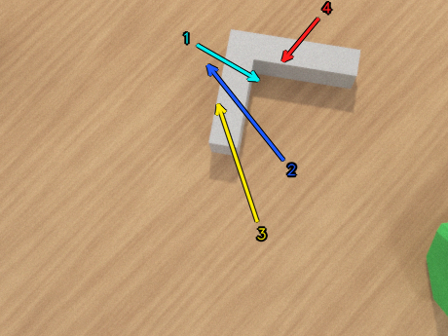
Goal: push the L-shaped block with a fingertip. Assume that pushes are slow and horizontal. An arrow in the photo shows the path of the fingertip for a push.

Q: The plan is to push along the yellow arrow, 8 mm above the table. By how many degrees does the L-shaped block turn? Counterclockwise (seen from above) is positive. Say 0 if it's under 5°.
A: -23
